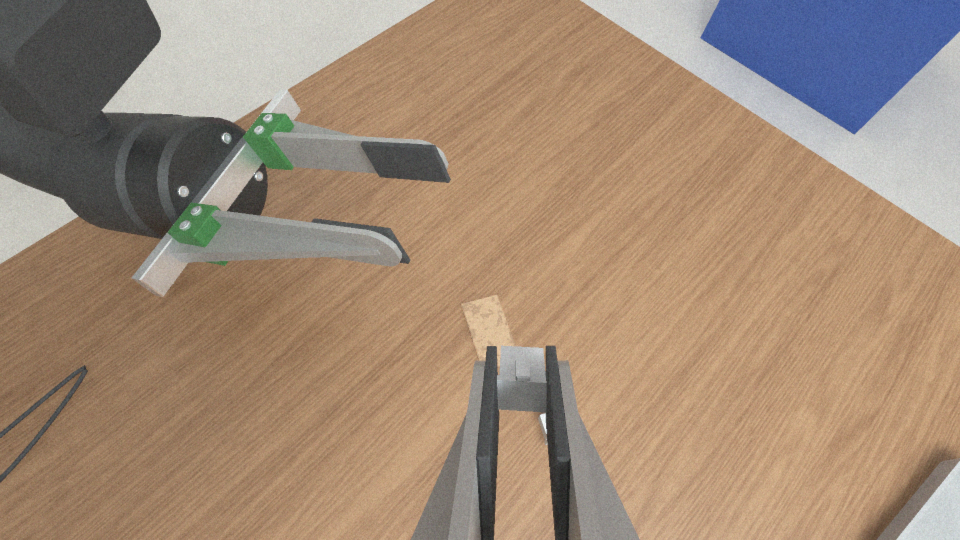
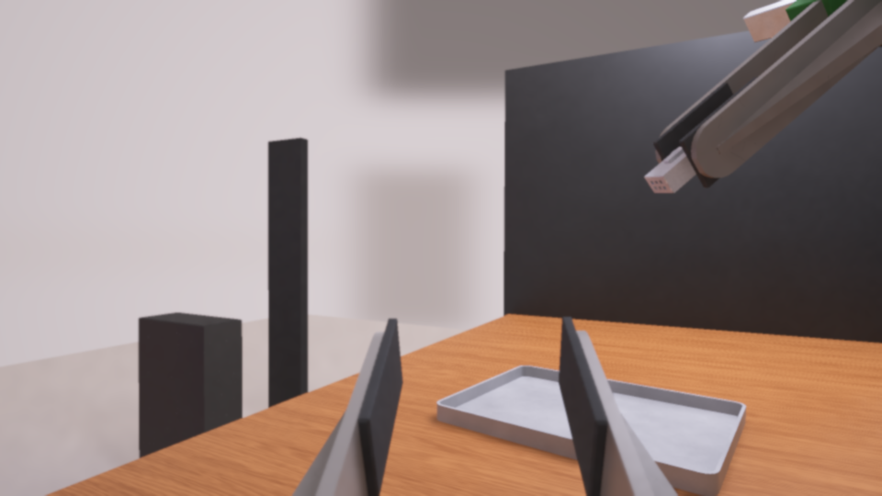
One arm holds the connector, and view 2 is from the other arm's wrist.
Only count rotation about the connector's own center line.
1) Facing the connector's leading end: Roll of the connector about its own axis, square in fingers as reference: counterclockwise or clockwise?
Counterclockwise
